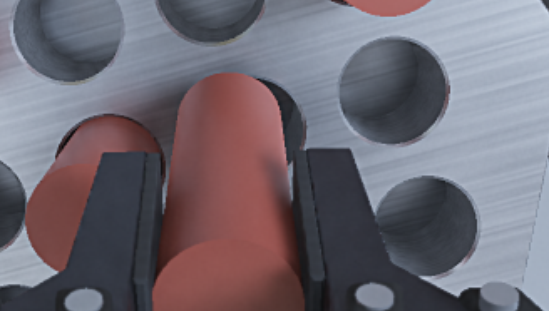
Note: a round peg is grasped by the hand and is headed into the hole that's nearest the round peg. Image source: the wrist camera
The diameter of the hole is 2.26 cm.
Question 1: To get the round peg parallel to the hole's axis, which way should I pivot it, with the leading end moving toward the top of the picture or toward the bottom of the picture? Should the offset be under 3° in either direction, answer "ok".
Down
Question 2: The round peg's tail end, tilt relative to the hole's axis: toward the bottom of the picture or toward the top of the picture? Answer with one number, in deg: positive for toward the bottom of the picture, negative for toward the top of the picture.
10
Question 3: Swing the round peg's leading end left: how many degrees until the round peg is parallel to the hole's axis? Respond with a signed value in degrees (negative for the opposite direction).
1
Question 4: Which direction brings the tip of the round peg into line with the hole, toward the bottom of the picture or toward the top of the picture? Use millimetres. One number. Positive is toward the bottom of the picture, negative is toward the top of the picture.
3.7
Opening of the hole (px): [250, 131]
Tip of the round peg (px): [229, 121]
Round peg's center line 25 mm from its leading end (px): [228, 172]
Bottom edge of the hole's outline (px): [250, 182]
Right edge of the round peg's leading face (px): [281, 121]
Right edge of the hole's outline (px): [303, 131]
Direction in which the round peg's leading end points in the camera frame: [0.01, -0.38, 0.92]
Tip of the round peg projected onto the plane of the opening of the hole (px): [228, 114]
